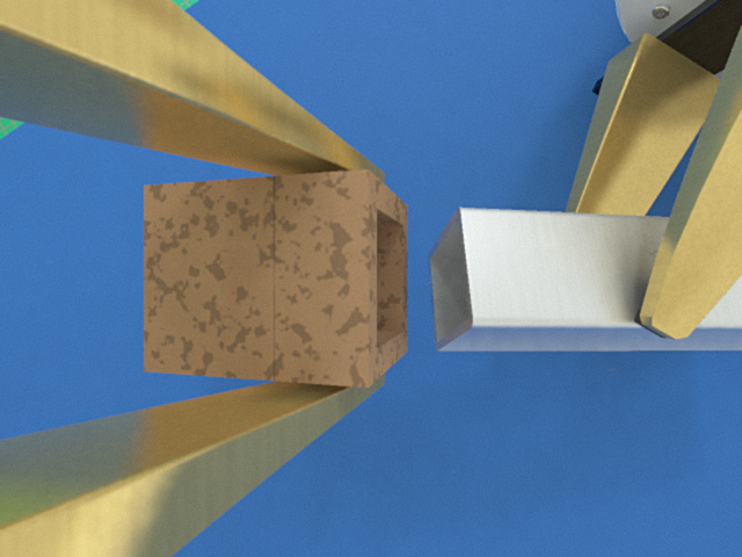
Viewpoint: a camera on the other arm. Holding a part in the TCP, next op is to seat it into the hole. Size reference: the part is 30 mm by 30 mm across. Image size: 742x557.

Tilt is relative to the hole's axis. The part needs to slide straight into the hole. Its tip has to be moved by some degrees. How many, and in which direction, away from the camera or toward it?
23 degrees, away from the camera.
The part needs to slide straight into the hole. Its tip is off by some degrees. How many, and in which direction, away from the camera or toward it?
23 degrees, toward the camera.
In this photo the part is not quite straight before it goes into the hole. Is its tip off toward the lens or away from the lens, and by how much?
Toward the lens, 23°
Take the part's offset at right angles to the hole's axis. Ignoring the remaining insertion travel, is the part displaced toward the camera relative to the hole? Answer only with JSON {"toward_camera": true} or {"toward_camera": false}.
{"toward_camera": false}
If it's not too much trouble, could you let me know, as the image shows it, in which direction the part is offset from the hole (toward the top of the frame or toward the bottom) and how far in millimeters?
Toward the bottom of the frame, 1.4 mm
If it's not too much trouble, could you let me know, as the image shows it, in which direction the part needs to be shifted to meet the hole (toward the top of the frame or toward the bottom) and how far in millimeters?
Toward the top of the frame, 1.4 mm
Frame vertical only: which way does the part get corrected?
Toward the top
